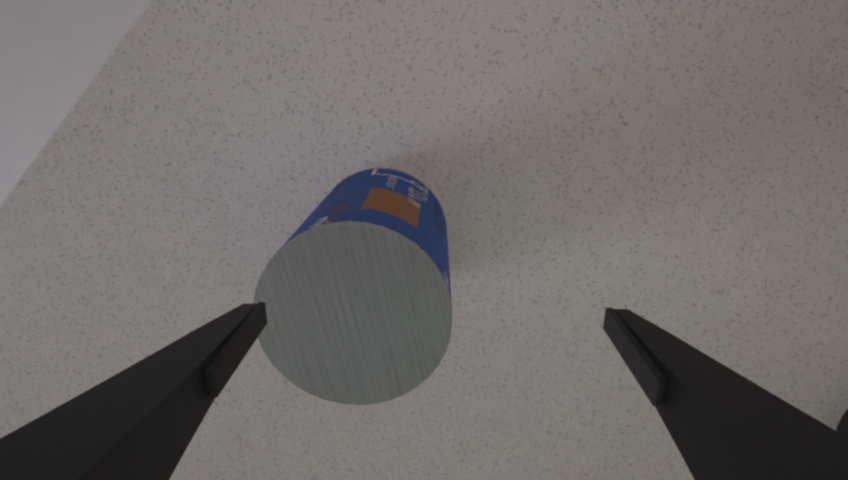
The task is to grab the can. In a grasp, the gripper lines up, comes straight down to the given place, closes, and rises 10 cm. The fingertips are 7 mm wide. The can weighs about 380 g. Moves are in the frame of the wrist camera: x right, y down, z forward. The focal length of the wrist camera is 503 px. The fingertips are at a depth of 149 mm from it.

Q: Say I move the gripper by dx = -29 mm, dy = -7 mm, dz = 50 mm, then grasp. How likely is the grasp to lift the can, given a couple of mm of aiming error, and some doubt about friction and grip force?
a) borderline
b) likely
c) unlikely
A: b

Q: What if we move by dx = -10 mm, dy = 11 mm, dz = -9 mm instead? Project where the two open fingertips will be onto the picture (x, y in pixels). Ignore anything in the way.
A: (221, 354) and (578, 360)

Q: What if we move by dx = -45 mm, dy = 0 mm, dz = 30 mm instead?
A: (167, 300) and (446, 304)

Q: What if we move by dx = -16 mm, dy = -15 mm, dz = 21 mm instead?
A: (237, 258) and (532, 262)
